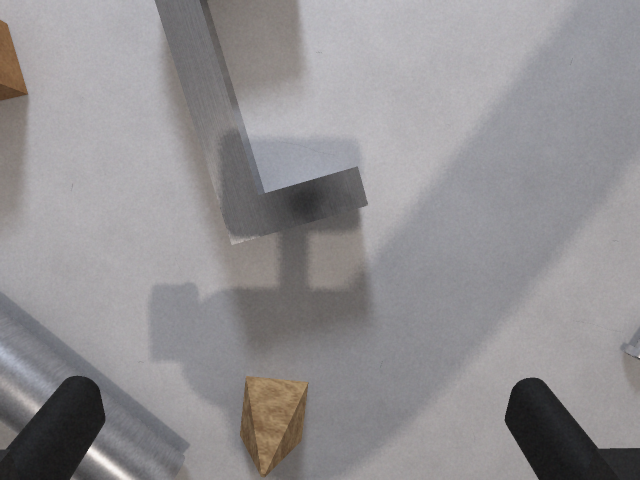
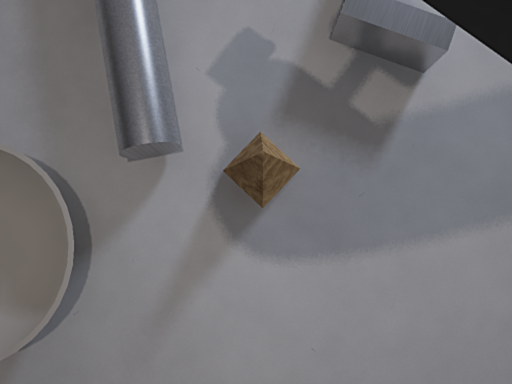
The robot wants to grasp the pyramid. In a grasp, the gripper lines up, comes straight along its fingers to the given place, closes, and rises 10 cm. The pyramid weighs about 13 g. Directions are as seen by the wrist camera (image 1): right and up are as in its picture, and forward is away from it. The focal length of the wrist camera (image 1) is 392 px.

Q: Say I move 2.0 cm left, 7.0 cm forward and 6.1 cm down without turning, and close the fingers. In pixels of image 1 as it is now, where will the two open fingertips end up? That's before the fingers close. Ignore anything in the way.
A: (148, 474) and (386, 473)

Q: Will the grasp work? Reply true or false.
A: true
